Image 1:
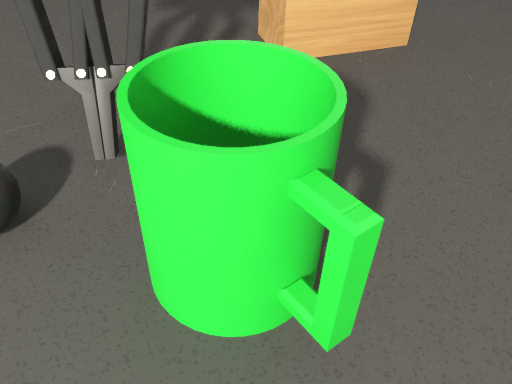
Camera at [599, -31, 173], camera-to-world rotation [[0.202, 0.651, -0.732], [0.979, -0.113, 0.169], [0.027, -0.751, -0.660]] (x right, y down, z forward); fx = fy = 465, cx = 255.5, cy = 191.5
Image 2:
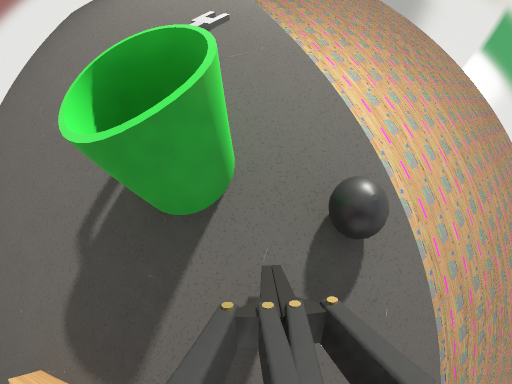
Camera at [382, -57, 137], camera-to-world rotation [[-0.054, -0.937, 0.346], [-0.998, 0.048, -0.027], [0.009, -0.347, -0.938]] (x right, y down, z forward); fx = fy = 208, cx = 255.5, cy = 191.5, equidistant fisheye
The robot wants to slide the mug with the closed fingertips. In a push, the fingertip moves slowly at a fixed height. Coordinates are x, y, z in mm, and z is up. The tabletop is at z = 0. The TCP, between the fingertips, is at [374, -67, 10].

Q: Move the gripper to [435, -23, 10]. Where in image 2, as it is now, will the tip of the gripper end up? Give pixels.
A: [200, 185]

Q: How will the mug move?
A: It slides along with almost no turn.

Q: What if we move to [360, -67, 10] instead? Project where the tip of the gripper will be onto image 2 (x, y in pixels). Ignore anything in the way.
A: [272, 300]

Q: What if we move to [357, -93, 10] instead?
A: [314, 300]

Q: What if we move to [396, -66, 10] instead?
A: [266, 242]

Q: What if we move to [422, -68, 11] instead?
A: [268, 200]
